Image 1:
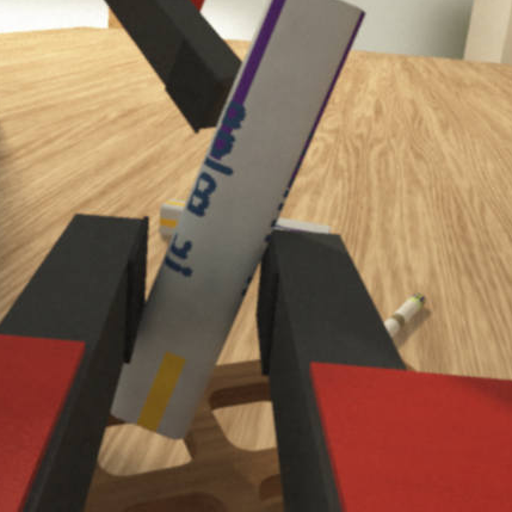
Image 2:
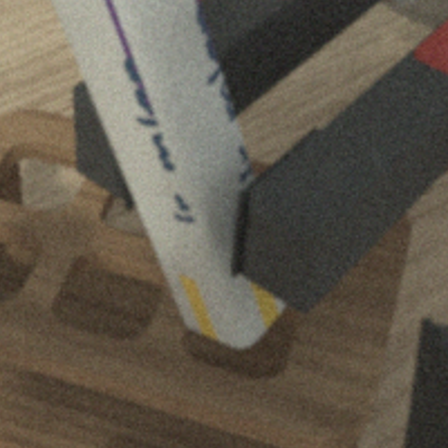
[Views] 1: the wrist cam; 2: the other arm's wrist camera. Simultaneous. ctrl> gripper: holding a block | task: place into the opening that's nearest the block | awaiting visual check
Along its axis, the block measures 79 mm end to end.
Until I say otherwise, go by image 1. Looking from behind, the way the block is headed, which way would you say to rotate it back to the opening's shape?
Counterclockwise.
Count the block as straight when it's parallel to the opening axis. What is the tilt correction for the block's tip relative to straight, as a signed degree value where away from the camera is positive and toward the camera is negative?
+7°
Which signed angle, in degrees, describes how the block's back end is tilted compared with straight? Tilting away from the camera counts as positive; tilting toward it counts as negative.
+7°
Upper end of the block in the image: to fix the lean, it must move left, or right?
left
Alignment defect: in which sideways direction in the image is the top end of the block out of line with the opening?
Right
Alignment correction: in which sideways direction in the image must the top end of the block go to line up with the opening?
Left
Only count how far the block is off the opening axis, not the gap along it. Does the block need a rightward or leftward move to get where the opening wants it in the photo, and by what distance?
Leftward, 1 mm
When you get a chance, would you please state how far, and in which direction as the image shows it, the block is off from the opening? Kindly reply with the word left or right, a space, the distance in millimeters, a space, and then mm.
right 1 mm
